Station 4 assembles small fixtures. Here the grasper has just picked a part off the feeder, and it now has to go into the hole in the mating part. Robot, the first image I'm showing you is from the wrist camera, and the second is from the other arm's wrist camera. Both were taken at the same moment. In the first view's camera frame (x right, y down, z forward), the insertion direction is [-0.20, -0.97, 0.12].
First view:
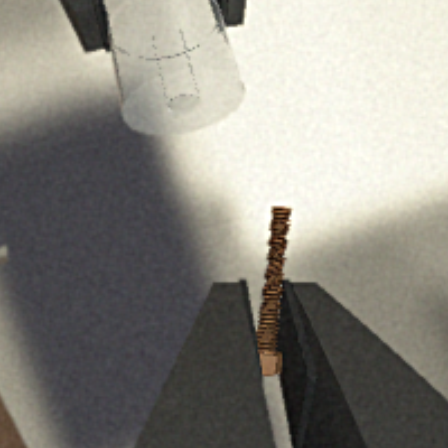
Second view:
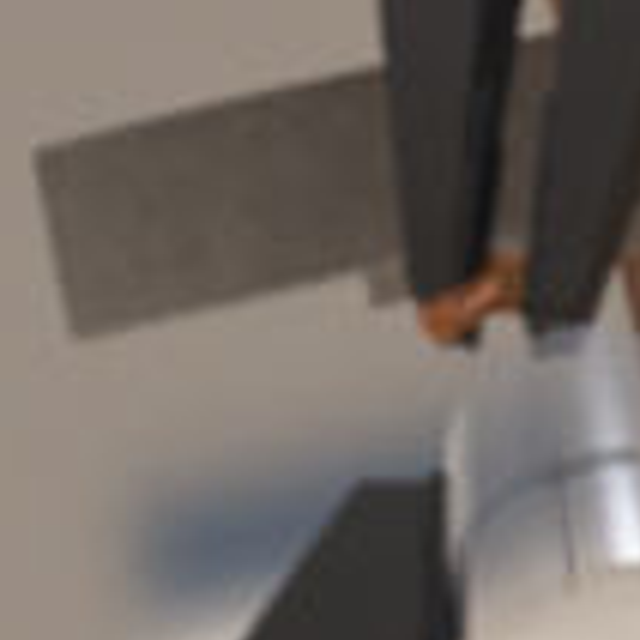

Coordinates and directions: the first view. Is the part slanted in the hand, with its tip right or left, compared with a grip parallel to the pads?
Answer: Right
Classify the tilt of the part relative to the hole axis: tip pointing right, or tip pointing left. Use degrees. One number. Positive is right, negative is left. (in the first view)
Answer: 20
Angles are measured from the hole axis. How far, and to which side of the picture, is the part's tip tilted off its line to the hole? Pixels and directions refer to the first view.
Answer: 20° to the right
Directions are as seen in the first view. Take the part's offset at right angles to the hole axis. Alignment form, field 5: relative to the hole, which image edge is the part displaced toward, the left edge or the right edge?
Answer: Right edge
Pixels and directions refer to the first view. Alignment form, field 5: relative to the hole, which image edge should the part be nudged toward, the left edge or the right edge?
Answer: Left edge
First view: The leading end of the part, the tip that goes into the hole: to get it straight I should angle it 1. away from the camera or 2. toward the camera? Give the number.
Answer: 1
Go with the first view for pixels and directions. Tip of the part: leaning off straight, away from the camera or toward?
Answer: Toward
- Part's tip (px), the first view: (281, 207)
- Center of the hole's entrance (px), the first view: (184, 104)
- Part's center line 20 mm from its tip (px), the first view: (262, 363)
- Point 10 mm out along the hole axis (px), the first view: (199, 169)
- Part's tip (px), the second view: (438, 321)
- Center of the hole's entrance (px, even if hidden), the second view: (590, 456)
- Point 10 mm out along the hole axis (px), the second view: (576, 379)
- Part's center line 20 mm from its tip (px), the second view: (511, 283)
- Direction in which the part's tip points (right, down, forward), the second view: [-0.30, 0.34, -0.89]
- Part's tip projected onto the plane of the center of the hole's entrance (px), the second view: (438, 446)
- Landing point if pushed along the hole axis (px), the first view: (249, 91)
